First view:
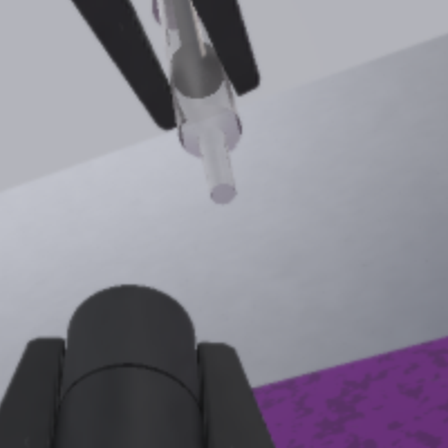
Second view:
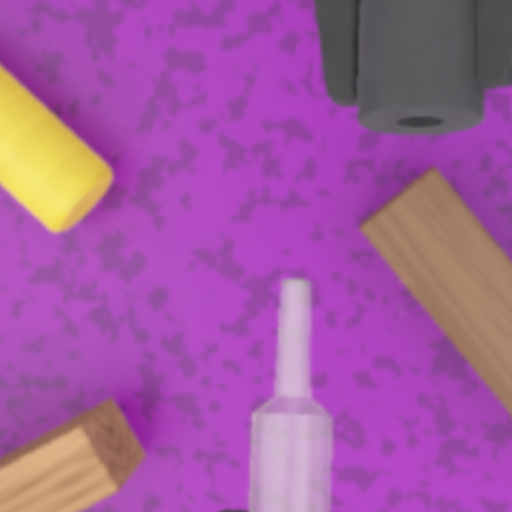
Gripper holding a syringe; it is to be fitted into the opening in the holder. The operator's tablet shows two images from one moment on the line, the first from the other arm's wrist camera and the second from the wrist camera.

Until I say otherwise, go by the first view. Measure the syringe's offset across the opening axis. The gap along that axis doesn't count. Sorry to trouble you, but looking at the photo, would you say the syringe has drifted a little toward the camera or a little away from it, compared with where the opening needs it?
toward
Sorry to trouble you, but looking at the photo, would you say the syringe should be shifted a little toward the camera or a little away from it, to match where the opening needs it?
away
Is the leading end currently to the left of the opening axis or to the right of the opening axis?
Right
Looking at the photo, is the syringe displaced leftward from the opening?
No
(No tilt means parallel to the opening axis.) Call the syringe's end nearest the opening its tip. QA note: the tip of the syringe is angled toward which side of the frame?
Right
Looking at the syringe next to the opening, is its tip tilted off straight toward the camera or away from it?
Its tip is tilted off away from the camera.
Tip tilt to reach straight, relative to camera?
6° toward the camera.
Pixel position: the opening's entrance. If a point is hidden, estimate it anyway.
[131, 336]
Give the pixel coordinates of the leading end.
[223, 194]
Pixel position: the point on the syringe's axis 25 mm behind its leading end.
[208, 124]
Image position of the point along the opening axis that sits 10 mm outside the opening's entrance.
[131, 301]
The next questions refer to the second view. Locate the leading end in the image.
[295, 282]
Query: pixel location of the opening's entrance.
[420, 122]
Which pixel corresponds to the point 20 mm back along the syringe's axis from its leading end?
[292, 403]
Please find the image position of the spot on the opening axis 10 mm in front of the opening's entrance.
[418, 181]
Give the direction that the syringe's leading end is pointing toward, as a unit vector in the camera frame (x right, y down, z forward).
[0.04, -0.99, 0.16]
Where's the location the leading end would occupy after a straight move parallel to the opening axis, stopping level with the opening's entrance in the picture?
[299, 117]
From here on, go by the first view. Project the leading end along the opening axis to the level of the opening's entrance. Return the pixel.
[236, 278]
